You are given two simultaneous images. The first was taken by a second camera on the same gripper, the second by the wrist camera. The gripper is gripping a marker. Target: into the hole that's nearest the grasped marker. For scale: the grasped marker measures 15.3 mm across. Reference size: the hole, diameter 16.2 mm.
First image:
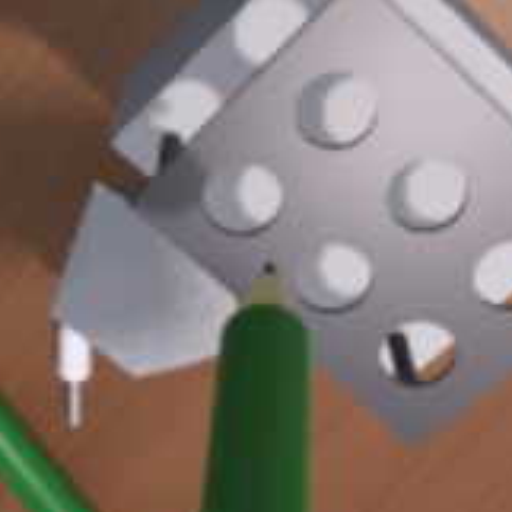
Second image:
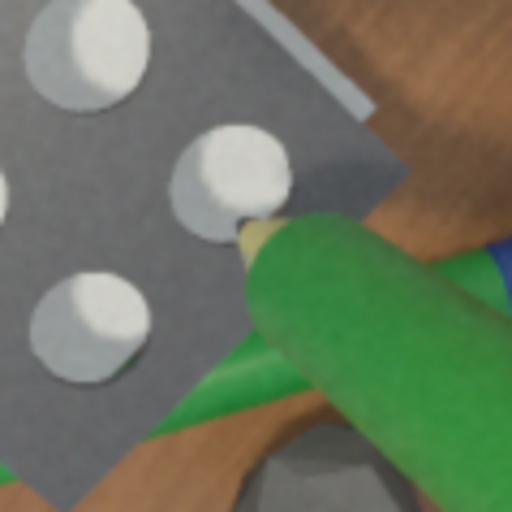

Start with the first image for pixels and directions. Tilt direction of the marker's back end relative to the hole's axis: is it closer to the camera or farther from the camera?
farther

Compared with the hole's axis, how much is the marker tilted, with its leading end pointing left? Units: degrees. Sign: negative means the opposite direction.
-4

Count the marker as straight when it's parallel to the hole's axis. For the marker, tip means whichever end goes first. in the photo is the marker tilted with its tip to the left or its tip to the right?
right

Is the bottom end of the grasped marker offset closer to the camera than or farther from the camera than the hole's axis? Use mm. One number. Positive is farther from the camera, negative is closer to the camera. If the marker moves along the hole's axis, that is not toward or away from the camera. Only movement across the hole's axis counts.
2.8

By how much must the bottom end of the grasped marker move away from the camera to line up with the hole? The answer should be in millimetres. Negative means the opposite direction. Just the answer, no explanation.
-2.8
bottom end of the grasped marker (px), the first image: (269, 266)
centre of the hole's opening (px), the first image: (242, 200)
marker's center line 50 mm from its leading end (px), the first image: (259, 433)
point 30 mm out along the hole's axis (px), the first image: (243, 269)
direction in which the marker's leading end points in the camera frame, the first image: [0.12, -0.48, 0.87]
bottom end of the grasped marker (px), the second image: (241, 224)
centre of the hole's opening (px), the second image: (232, 186)
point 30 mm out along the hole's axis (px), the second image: (297, 259)
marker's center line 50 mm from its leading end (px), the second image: (416, 363)
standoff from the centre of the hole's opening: 24.1 mm
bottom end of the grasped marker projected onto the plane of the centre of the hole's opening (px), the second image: (195, 169)
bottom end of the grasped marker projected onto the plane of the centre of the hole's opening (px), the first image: (266, 211)

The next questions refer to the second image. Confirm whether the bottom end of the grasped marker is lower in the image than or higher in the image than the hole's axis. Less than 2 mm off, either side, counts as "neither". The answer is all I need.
higher

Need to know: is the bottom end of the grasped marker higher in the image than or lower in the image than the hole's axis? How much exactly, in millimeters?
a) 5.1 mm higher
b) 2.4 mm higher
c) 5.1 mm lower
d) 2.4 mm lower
b

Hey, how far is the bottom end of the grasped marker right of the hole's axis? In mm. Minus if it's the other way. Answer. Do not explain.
-5.0
